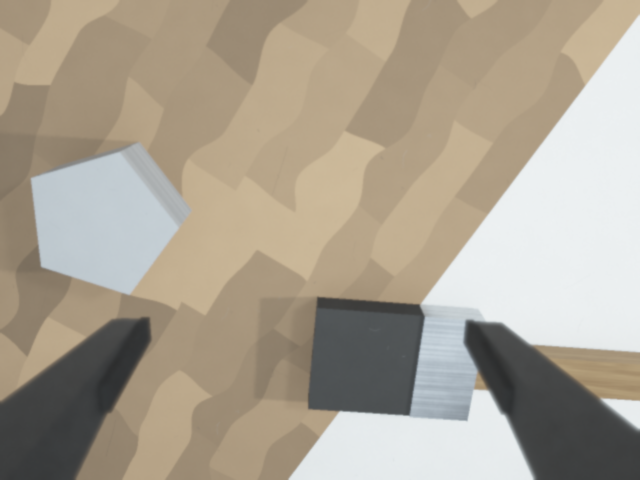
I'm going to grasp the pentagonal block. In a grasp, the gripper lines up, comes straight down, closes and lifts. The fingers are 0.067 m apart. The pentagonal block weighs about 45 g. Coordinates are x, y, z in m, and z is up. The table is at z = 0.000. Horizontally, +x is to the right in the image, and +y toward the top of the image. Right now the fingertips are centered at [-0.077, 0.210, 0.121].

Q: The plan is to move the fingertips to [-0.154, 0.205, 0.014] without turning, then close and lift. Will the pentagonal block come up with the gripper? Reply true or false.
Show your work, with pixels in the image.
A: Open fingertips: [26, 215] and [199, 217]
Their height above the table: 0.014 m
Way in: clear.
The fingers overlap it by 0.011 m from their tips.
Width at the pads: 0.051 m
Once gripped, the pads press on it head-on.
Weight: about 45 g
Center of mass: [111, 216], 0.003 m horizontally from the middle of where it's gripped
The pads can hold that.
Answer: true

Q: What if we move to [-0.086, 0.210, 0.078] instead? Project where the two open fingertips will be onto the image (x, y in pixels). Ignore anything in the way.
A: [158, 260] and [395, 263]
